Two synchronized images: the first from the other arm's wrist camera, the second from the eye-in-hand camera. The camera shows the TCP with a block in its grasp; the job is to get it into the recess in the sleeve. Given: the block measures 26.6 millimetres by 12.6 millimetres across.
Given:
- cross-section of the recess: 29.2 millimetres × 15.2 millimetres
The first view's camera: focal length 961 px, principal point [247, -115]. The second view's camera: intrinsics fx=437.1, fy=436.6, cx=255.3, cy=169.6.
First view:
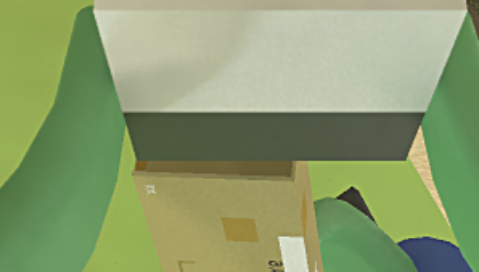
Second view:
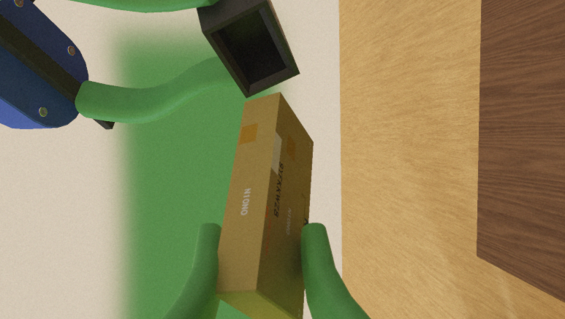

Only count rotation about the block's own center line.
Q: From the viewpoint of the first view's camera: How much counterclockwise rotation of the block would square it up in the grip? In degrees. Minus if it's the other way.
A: 29.1

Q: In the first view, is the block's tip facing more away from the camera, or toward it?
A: toward

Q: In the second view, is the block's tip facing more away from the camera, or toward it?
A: away

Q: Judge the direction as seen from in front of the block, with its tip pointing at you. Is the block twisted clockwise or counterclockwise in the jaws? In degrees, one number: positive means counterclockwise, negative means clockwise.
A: -29.1

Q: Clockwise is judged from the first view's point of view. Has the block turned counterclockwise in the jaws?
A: no

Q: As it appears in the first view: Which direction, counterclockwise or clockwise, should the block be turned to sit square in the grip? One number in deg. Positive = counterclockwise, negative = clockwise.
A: 29.1
